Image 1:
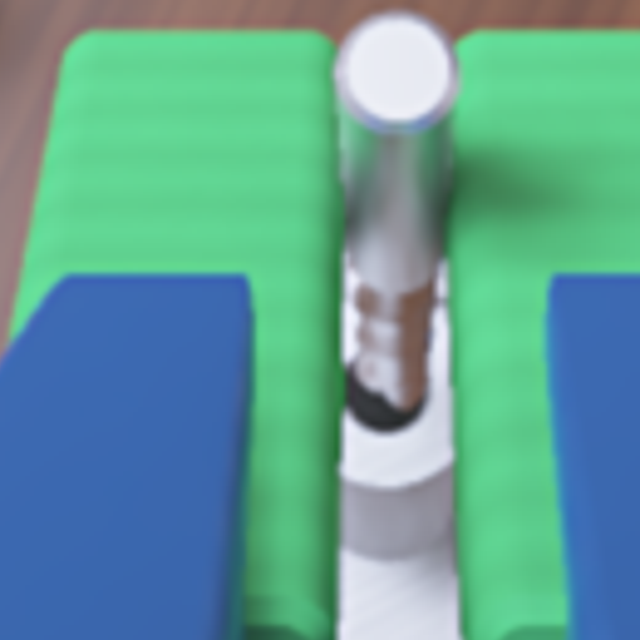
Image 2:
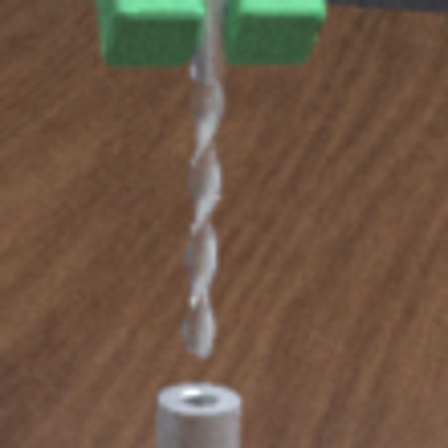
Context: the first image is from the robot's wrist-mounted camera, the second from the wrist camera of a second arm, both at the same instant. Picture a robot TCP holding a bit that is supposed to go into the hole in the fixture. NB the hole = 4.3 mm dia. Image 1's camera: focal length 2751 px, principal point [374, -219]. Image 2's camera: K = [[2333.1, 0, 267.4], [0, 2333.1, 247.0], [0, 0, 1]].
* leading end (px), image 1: [393, 374]
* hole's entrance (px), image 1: [386, 388]
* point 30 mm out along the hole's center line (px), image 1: [388, 276]
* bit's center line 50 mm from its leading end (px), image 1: [397, 125]
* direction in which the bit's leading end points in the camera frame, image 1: [0.00, 0.35, 0.94]
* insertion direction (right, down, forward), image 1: [0.00, 0.35, 0.94]
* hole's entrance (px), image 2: [198, 399]
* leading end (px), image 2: [197, 351]
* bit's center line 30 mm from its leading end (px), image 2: [207, 89]
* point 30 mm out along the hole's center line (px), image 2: [208, 140]
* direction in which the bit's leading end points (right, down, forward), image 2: [-0.05, 0.95, 0.30]
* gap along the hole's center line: 5.6 mm
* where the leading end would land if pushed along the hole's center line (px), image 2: [195, 398]
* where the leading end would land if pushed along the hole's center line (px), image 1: [393, 392]
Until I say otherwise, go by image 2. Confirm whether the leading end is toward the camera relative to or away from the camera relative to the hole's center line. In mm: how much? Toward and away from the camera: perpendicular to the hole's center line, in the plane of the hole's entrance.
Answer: away, 0.1 mm
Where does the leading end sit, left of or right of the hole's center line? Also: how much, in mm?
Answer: left, 0.4 mm
